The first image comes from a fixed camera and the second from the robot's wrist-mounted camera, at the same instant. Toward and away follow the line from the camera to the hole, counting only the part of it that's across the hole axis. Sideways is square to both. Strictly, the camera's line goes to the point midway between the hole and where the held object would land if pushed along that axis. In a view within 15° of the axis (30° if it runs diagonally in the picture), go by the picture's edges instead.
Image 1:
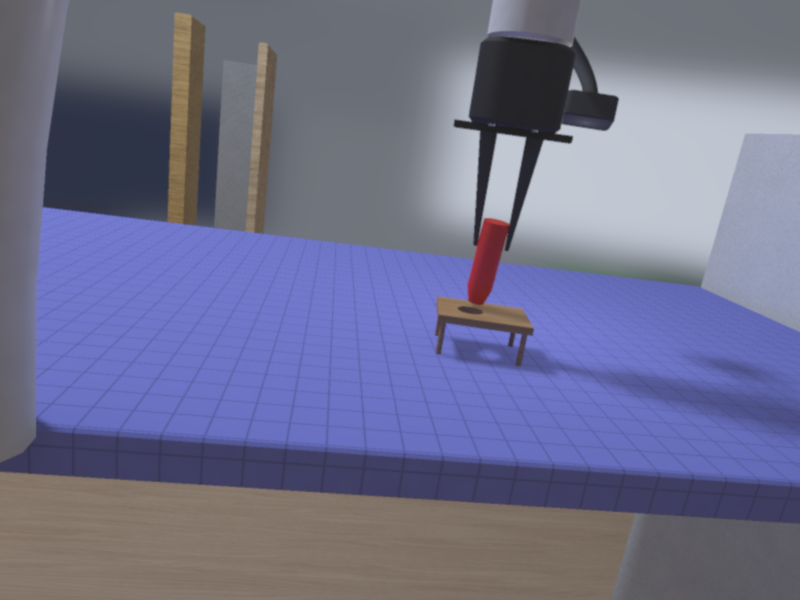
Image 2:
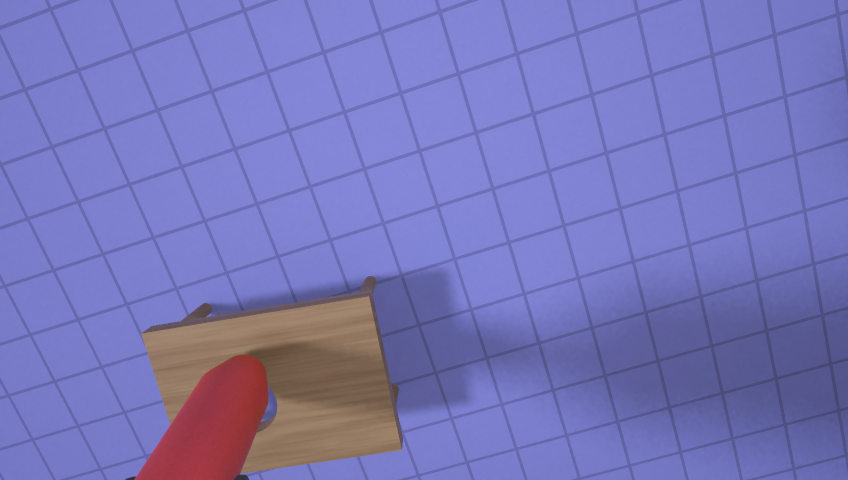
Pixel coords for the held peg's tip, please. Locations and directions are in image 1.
[475, 301]

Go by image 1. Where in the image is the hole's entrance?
[470, 310]

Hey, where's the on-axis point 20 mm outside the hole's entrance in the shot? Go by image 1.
[474, 288]

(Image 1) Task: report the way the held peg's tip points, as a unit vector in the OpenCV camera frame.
[-0.19, 0.92, 0.35]

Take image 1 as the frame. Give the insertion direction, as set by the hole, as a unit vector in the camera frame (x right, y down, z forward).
[-0.14, 0.95, 0.27]

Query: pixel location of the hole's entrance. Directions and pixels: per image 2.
[244, 404]

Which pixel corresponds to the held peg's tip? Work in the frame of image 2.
[244, 373]

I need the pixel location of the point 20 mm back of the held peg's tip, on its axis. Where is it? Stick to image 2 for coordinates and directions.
[226, 408]

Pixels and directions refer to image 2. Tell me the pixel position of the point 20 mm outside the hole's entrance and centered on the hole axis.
[222, 437]

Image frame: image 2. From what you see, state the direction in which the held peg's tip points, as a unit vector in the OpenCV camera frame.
[-0.06, -0.30, 0.95]

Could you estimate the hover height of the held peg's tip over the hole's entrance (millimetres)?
4.7

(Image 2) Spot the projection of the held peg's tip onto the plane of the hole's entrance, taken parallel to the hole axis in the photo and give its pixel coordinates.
[249, 367]

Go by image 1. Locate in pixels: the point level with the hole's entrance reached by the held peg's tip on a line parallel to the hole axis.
[474, 306]

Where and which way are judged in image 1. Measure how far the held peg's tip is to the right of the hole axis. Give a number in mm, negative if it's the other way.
+3.5

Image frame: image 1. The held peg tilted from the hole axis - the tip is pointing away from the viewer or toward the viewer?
away

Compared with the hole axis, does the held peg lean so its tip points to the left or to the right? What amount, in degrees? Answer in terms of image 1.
4° left

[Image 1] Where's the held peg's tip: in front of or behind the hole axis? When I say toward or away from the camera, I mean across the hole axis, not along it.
behind
